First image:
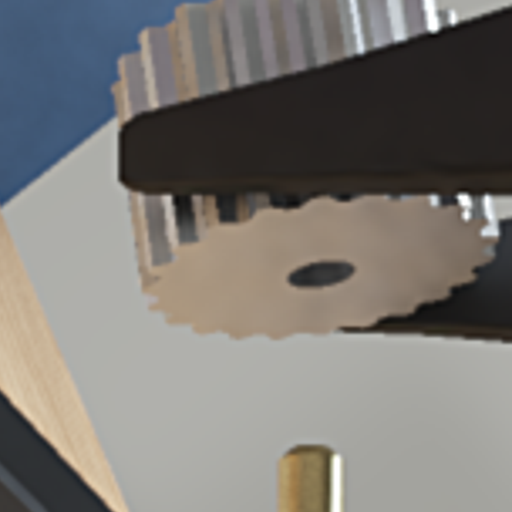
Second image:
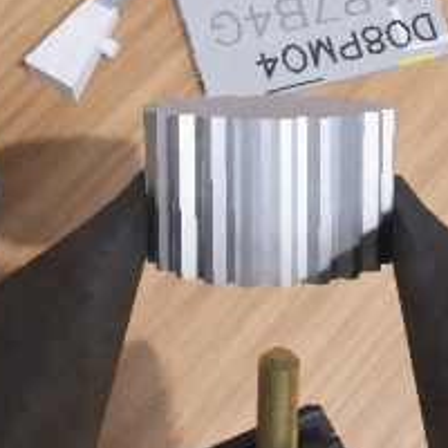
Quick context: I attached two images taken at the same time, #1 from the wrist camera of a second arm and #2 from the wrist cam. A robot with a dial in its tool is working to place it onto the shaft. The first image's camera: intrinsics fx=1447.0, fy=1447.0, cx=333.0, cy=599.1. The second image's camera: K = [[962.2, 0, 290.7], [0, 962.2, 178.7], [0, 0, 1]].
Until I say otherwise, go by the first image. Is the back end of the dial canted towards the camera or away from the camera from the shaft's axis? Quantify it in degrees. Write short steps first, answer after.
Leading end at (321, 274)
10 mm back along its center line: (302, 158)
If it were straight, that would be at (322, 156)
The difference has a component of 0.7 px away from the camera
At about 5.51 px/mm, that's 0.7 / 5.51 = 0.1 mm
Its back end leans asin(0.1 / 10) = 1° that way, so its leading end points towards the camera
Answer: 1 degree away

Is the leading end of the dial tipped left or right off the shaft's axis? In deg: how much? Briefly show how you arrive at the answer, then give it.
Leading end at (321, 274)
10 mm back along its center line: (302, 158)
If it were straight, that would be at (322, 156)
The difference has a component of 20.2 px left
At about 12.32 px/mm, that's 20.2 / 12.32 = 1.6 mm
Its back end leans asin(1.6 / 10) = 9° that way, so its leading end points right
Answer: 9 degrees right

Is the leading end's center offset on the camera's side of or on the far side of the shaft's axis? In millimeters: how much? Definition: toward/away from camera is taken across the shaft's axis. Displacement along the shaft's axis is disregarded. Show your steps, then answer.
The first image: leading end at (321, 274), shaft at (311, 448)
The second image: leading end at (270, 253), shaft at (279, 353)
Let g be the gap along the axis, d the offset away from the first image's camera, and s the offset to the right in the first image
s ≈ 0.6 mm
In the first image it looks 13.9 mm out along the axis: 0.97 g - 0.25 d = 13.9
In the second image it looks -1.6 mm across the axis (right is positive): 0.96 d + 0.29 s = -1.6
Solving: g = 13.9 mm, d = -1.8 mm
Answer: 1.8 mm to the camera's side
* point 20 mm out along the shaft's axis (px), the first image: (314, 211)
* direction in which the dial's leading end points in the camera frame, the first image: [0.15, 0.98, -0.15]
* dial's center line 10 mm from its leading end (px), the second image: (270, 169)
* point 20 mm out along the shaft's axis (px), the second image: (285, 201)
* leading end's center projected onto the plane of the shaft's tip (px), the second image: (266, 357)
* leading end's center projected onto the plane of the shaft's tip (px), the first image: (319, 443)

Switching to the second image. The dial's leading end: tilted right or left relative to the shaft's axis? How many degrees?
2 degrees right

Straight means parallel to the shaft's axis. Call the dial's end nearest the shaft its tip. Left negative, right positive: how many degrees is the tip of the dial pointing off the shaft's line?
2°
